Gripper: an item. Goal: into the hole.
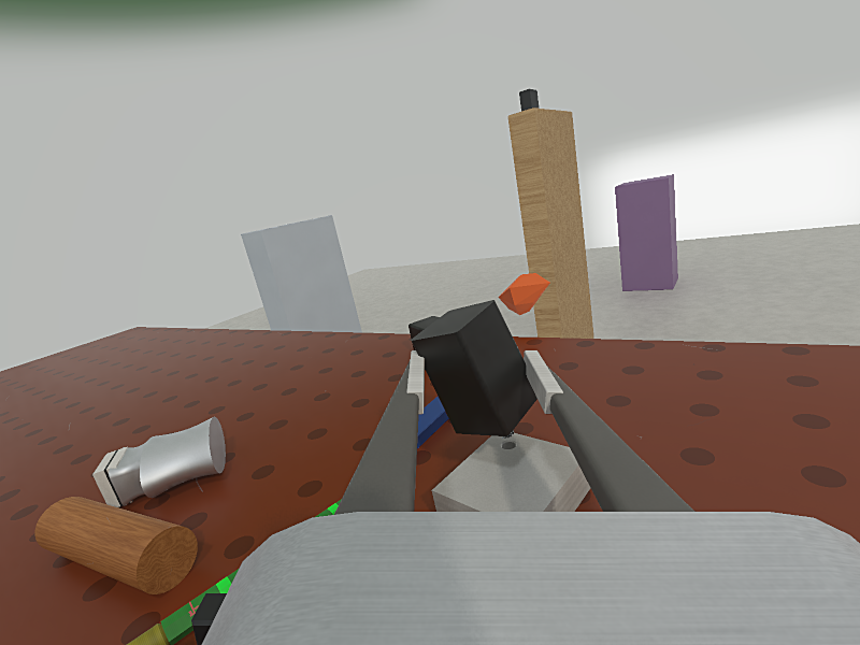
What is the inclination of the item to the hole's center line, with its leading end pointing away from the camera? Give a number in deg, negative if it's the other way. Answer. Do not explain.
-1

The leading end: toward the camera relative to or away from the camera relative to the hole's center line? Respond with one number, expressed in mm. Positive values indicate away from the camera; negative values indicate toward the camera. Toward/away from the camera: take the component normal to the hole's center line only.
-11

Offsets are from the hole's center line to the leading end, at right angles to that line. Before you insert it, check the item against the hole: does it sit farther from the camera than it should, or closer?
Closer

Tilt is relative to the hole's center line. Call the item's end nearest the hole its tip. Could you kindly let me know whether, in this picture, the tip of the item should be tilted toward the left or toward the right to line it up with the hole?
The tip should be tilted toward the left.

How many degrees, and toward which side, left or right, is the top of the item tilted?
15 degrees, left
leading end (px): (508, 434)
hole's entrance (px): (508, 444)
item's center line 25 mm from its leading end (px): (485, 388)
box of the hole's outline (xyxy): [501, 440, 515, 448]
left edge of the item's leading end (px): (502, 436)
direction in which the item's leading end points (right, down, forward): [0.44, 0.87, 0.22]

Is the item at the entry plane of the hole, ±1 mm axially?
no
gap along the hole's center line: 12 mm
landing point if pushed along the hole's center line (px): (512, 458)
